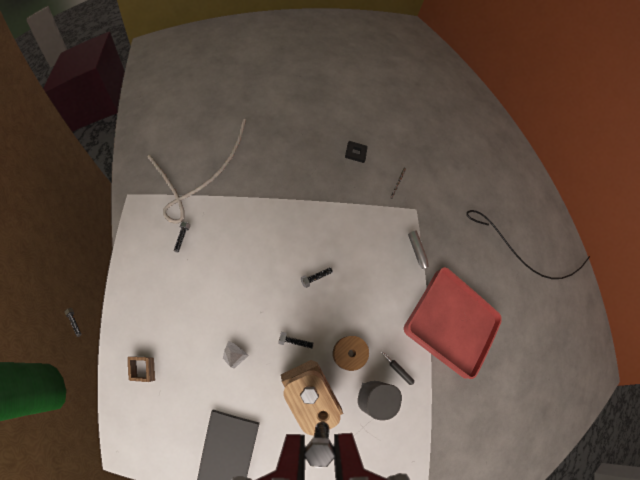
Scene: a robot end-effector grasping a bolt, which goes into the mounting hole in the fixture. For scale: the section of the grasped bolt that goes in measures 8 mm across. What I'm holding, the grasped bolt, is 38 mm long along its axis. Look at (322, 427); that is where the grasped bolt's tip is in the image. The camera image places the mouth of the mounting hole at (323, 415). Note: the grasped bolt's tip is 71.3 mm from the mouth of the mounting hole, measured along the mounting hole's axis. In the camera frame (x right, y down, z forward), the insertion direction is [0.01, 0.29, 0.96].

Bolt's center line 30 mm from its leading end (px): (320, 448)
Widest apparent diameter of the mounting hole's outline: 10 px
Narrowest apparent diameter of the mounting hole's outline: 9 px
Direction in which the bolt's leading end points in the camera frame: [0.05, 0.29, 0.95]
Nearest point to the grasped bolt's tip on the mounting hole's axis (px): (325, 451)
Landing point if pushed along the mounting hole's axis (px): (320, 397)

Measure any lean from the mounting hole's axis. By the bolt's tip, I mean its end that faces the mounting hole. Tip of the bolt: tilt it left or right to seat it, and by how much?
Left by 3°

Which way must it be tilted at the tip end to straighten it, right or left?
left

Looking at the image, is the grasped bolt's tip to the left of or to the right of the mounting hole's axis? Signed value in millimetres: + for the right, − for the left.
-1

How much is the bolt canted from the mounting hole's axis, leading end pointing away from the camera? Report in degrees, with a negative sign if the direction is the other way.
0

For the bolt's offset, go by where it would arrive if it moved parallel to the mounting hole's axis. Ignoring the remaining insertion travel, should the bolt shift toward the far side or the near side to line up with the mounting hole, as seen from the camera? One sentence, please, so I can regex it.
It should shift toward the far side.

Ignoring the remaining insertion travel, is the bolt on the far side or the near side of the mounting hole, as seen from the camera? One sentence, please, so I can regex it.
It is on the near side.
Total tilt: 3°
